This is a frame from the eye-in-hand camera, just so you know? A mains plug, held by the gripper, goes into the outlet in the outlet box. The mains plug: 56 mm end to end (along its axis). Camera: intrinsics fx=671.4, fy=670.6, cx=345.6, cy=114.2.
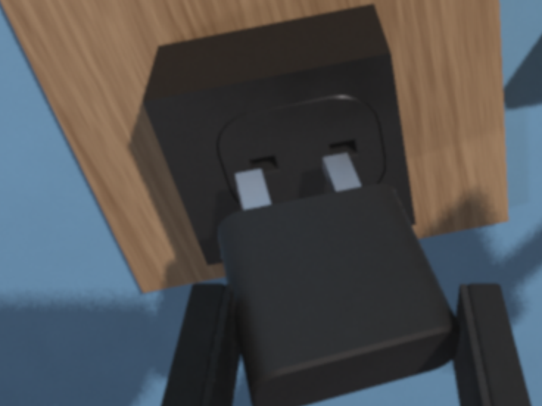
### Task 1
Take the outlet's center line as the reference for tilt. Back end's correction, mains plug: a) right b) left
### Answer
b
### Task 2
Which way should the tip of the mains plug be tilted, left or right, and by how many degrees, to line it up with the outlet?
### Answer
Right, 10.8 degrees
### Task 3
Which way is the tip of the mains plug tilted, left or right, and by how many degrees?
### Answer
Left, 10.8 degrees
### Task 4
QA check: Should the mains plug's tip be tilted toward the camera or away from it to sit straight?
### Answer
The tip should be tilted 8.6° away from the camera.
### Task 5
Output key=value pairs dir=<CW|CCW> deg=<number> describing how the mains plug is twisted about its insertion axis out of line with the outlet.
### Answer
dir=CW deg=9.8
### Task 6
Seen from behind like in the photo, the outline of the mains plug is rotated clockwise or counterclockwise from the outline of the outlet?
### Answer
clockwise
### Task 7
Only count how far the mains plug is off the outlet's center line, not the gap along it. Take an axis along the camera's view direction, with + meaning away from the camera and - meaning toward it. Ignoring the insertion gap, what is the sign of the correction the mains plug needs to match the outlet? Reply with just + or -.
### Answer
+
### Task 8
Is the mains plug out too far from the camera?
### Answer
No
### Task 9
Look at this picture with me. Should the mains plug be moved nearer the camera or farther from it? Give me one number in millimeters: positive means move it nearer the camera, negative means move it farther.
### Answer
-7 mm
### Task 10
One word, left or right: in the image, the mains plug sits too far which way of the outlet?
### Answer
left
